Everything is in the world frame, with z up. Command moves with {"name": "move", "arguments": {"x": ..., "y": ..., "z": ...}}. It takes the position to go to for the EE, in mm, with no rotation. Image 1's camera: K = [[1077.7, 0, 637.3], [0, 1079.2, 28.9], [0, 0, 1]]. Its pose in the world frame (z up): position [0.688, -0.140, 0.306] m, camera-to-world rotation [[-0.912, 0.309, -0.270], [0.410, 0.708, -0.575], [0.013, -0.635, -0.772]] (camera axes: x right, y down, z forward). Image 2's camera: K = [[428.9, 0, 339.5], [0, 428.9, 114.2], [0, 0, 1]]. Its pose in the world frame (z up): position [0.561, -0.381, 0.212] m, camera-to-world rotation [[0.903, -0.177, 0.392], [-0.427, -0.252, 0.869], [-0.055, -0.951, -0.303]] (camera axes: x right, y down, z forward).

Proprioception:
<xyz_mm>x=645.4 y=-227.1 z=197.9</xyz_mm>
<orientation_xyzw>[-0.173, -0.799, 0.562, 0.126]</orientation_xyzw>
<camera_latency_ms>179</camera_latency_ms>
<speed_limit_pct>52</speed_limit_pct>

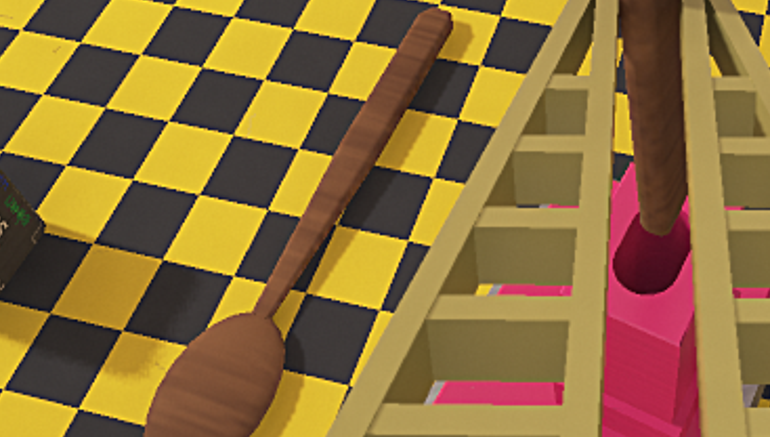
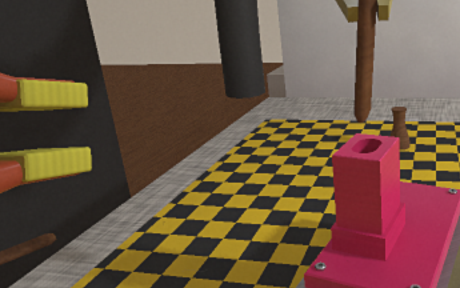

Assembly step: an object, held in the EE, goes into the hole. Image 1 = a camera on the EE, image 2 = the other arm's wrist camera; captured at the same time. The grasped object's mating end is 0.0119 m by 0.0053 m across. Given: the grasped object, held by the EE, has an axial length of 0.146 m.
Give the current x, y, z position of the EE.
x=645.4 y=-227.1 z=197.9
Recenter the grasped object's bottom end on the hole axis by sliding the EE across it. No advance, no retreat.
{"name": "move", "arguments": {"x": 646.4, "y": -228.8, "z": 197.9}}
